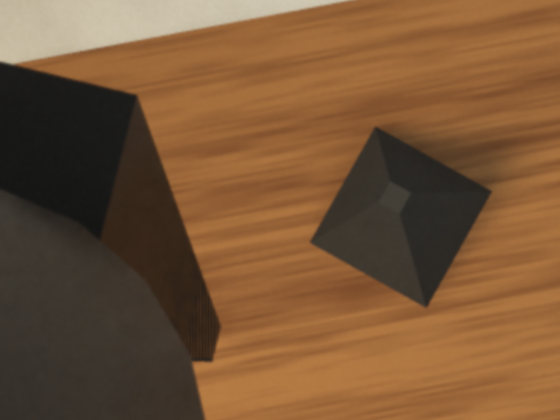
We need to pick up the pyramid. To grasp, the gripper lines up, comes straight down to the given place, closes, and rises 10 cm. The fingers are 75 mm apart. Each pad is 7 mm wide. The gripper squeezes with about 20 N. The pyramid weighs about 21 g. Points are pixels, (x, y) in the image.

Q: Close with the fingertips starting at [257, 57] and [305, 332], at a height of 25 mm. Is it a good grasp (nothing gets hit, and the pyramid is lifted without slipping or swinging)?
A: No
